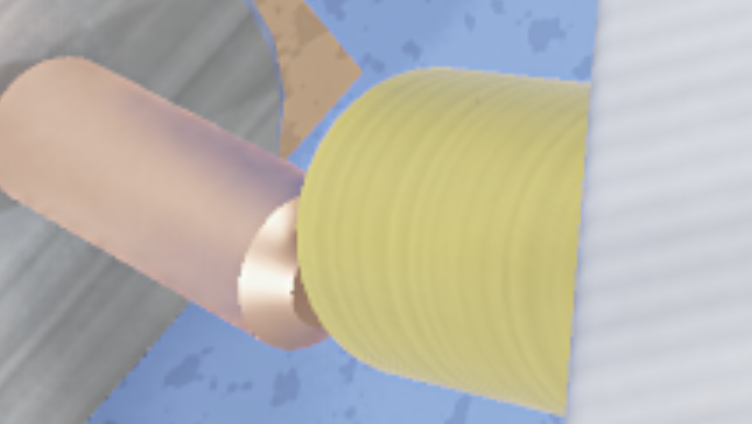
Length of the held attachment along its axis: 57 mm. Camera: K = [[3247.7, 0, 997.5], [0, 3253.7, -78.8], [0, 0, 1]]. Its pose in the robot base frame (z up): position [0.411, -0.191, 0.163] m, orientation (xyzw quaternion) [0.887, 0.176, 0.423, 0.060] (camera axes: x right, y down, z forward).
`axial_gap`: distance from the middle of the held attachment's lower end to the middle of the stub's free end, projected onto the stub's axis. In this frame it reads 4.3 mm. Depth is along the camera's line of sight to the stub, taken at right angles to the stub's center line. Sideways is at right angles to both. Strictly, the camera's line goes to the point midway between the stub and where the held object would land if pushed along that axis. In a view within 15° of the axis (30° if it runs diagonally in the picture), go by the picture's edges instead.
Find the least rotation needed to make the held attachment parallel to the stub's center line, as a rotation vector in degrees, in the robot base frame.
[11, 10, 0]
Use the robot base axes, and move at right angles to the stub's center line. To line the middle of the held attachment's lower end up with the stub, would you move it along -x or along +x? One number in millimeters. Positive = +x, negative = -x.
-0.3
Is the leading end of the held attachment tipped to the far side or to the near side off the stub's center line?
far side
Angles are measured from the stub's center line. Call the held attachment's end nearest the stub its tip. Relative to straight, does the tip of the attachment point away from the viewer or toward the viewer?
away
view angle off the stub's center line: 42.6°
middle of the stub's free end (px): x=331, y=281
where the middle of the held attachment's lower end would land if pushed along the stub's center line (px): x=372, y=191
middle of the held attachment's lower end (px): x=430, y=221
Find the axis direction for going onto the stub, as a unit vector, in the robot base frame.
[0.00, 0.00, -1.00]
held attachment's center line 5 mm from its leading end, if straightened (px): x=500, y=257
